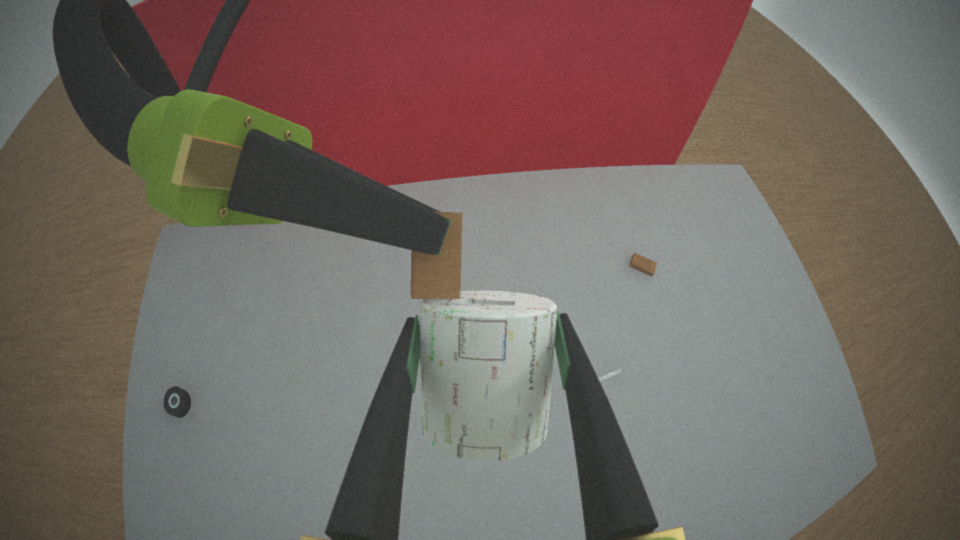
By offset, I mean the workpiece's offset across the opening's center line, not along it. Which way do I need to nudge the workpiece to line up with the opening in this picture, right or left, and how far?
Right, 22.4 mm
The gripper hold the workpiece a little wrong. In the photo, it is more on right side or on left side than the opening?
Left side
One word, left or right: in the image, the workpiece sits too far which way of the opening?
left
